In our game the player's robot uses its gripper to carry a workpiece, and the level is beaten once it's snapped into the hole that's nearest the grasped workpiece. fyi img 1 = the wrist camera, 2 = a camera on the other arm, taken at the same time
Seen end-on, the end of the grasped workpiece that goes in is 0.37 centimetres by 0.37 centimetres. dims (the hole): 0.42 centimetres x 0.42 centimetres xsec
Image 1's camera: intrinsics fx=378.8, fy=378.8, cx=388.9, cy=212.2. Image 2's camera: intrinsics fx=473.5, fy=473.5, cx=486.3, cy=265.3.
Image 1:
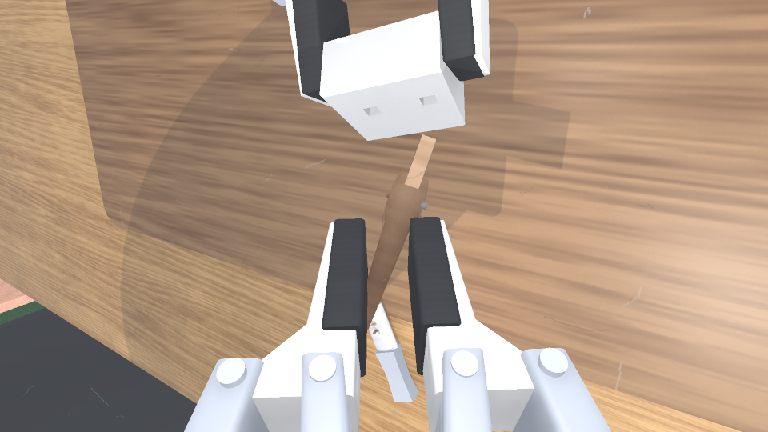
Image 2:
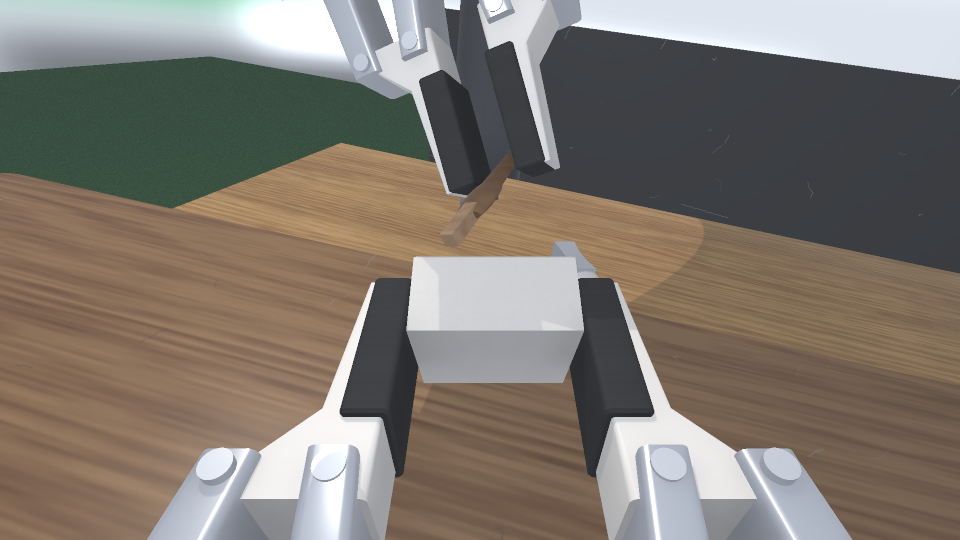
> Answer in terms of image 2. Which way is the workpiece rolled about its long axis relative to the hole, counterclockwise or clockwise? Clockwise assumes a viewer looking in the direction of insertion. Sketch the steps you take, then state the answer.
Across its tip, its midline runs from [445, 234] to [452, 246]
Matched to the hole, that would run from [448, 234] to [449, 246]
So it's rolled about 25° clockwise
Final answer: clockwise
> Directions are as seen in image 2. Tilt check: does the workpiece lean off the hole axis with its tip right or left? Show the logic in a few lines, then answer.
Tip at [448, 240]
30 mm back along its center line: [500, 173]
If it were straight, that would be at [453, 149]
The difference has a component of 47.8 px right
At about 3.69 px/mm, that's 47.8 / 3.69 = 13.0 mm
Its back end leans asin(13.0 / 30) = 26° that way, so its tip points left
Final answer: left
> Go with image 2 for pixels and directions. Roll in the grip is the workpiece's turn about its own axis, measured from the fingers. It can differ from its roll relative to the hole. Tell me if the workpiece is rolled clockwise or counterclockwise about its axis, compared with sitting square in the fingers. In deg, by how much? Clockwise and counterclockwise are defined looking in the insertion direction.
2 deg counterclockwise
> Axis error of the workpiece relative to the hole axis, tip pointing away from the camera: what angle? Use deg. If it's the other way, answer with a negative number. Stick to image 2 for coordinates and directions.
-9
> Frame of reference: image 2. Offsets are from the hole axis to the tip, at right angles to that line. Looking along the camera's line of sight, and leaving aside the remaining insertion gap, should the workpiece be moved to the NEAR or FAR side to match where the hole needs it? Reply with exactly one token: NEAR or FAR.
FAR
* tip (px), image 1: [428, 137]
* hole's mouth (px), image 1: [428, 100]
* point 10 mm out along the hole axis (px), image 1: [429, 135]
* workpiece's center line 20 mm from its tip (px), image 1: [402, 211]
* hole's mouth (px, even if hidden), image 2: [448, 283]
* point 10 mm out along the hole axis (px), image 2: [449, 247]
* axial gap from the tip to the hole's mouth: 11.1 mm
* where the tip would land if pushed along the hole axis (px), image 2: [446, 281]
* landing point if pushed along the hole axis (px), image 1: [428, 98]
